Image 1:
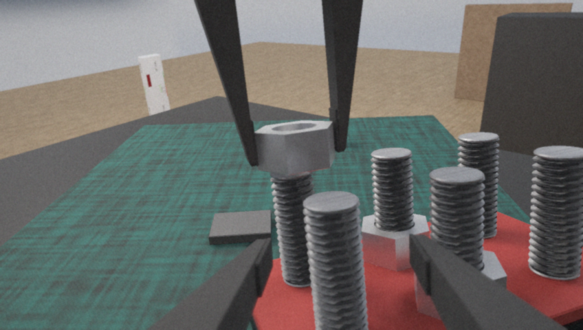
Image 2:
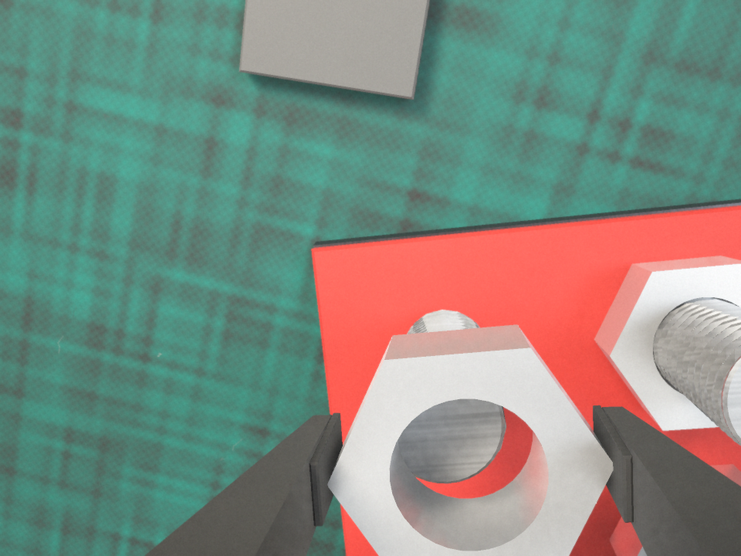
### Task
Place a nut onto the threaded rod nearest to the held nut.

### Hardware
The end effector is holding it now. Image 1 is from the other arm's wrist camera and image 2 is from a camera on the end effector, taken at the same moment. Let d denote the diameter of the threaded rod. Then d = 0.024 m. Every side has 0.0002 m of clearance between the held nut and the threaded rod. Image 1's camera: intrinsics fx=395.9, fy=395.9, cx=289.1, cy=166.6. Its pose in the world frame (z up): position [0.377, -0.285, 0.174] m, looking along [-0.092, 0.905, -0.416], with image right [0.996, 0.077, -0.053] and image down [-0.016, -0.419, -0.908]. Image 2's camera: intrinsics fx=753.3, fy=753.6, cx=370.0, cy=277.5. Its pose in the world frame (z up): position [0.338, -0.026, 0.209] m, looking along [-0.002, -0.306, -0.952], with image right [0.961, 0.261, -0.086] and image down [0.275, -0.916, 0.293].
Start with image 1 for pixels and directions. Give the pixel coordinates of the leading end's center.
(297, 164)
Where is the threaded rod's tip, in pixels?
(290, 170)
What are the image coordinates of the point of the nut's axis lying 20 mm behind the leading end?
(294, 127)
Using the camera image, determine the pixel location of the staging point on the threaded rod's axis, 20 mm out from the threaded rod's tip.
(286, 134)
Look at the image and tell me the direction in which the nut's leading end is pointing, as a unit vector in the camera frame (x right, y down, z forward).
[0.10, 0.96, 0.25]
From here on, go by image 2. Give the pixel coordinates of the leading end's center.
(464, 433)
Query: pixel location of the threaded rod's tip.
(442, 425)
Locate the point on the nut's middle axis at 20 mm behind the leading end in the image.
(468, 474)
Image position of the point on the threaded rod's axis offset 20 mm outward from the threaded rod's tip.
(440, 463)
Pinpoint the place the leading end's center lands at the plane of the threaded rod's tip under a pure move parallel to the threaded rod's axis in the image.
(464, 428)
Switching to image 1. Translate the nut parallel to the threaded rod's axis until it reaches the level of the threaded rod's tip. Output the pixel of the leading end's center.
(298, 169)
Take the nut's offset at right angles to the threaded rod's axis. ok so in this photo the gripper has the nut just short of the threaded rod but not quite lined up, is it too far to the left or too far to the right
too far to the right
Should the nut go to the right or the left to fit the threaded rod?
It should go to the left.
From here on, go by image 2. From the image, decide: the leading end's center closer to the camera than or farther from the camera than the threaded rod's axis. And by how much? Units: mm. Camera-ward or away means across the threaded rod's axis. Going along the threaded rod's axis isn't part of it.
Farther, 0.5 mm
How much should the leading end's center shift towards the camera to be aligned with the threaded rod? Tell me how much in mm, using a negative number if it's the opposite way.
0.5
